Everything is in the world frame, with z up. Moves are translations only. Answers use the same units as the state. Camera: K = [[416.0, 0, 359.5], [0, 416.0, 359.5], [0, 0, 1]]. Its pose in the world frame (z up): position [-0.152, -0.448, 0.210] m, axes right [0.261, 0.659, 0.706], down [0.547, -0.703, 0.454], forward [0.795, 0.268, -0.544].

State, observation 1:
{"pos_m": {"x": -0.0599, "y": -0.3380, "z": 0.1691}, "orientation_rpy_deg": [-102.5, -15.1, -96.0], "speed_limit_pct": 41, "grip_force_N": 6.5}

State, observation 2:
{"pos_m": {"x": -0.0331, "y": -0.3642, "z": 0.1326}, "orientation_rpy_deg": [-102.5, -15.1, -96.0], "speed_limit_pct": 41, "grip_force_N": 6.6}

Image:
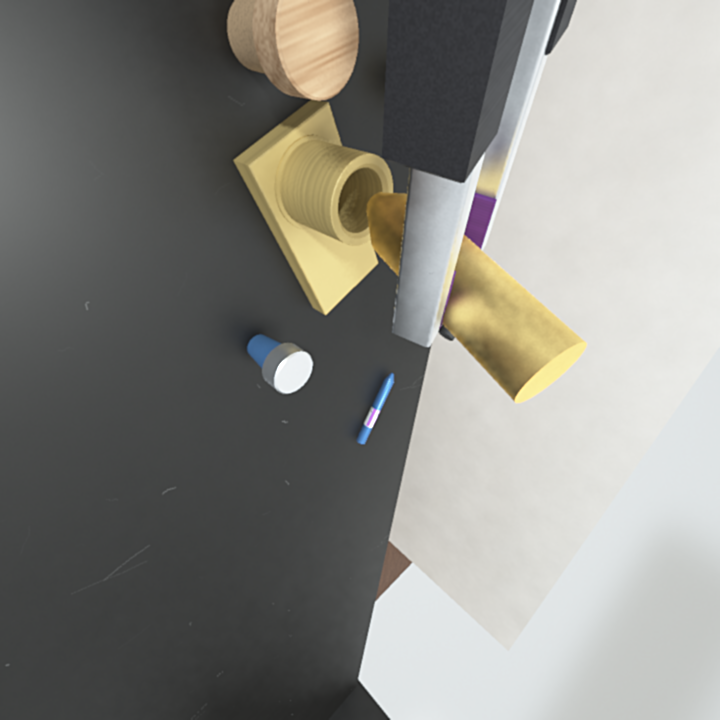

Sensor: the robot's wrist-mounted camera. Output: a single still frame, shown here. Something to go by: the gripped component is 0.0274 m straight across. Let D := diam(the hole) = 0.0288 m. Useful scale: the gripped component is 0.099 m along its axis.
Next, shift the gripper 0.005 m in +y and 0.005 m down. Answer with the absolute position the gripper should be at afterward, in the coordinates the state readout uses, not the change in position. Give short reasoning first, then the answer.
Now at {"x": -0.0331, "y": -0.3642, "z": 0.1326}
Move by {"x": 0.0000, "y": 0.0050, "z": -0.0050}
x: -0.0331 + 0.0000 = -0.0331
y: -0.3642 + 0.0050 = -0.3592
z: 0.1326 - 0.0050 = 0.1276
Final answer: {"x": -0.0331, "y": -0.3592, "z": 0.1276}
